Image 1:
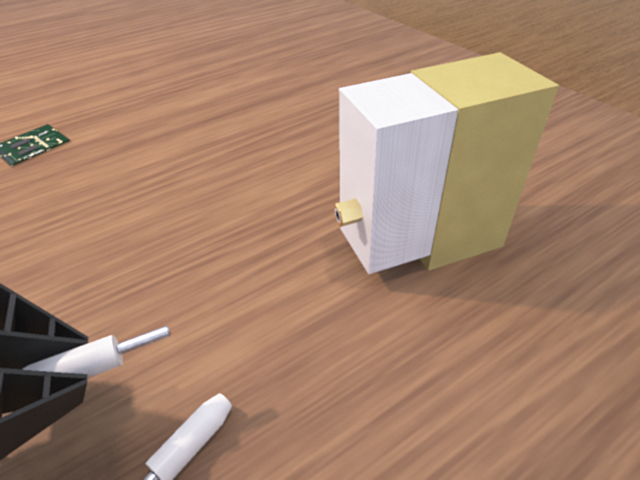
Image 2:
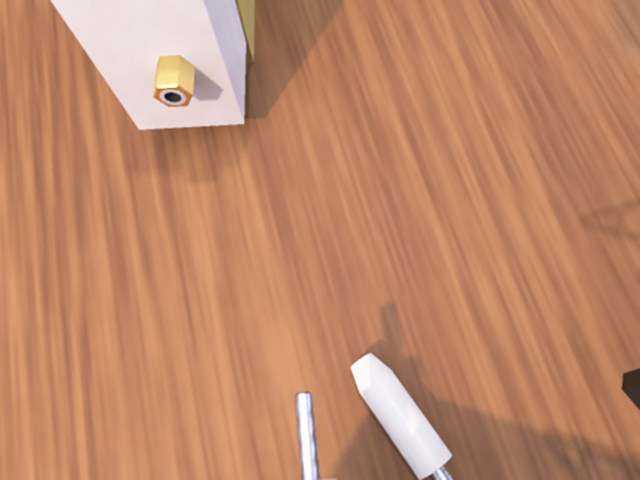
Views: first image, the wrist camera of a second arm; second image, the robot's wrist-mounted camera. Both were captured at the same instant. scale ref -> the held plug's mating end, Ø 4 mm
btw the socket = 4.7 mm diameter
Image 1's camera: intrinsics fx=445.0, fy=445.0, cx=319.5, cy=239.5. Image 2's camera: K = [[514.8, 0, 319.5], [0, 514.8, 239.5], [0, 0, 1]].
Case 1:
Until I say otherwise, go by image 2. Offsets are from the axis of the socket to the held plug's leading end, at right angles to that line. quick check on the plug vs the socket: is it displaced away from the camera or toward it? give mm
toward the camera, 7.1 mm
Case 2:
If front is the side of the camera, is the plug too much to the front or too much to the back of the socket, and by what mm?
Too much to the front, 7.1 mm.
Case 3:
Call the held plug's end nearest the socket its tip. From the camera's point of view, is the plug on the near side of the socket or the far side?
The near side.
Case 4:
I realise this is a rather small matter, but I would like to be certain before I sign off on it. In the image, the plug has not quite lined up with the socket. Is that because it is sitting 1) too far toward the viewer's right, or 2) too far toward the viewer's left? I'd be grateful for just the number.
1
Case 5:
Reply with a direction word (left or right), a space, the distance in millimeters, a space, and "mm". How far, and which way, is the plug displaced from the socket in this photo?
right 33.2 mm
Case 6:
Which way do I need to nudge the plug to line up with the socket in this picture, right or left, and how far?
Left, 33.2 mm
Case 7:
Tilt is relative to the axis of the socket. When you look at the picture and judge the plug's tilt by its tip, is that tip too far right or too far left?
The tip is too far left.
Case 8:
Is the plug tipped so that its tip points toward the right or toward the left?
Its tip points toward the left.
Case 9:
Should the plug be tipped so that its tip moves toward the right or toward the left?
Its tip should move toward the right.
